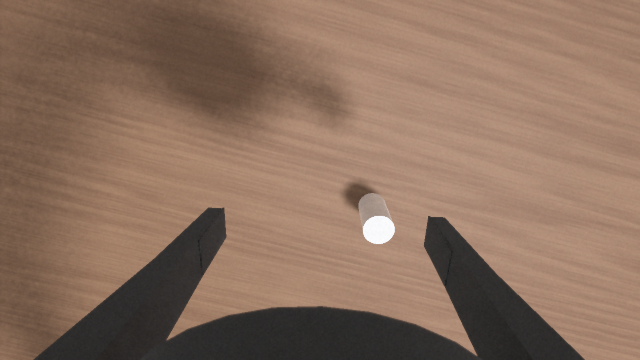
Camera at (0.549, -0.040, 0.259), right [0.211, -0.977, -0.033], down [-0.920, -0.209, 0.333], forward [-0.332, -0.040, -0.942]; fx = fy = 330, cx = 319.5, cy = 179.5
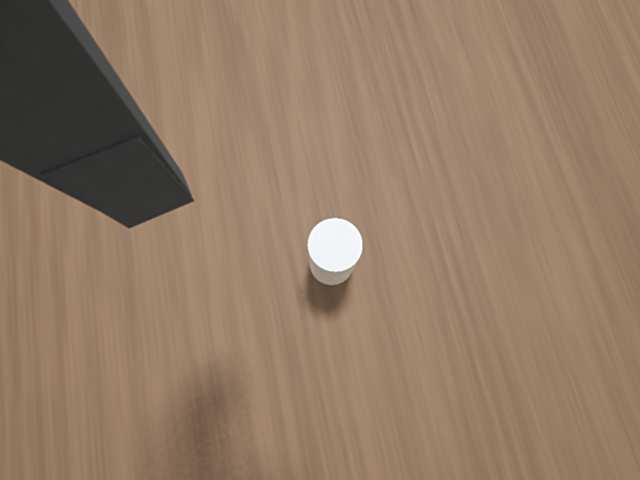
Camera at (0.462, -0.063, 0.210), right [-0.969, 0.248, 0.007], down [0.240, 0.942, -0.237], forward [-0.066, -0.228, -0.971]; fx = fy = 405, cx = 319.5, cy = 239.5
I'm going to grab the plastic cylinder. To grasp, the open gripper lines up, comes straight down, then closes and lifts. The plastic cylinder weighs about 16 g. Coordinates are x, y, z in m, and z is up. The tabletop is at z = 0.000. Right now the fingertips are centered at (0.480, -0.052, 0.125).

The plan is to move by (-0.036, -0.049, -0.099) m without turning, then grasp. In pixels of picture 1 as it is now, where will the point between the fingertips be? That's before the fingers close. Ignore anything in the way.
(379, 220)

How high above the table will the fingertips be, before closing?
0.026 m

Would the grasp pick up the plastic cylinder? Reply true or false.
true

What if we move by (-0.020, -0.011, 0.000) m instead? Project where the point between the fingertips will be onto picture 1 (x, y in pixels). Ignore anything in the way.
(338, 268)

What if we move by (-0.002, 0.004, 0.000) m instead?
(315, 228)
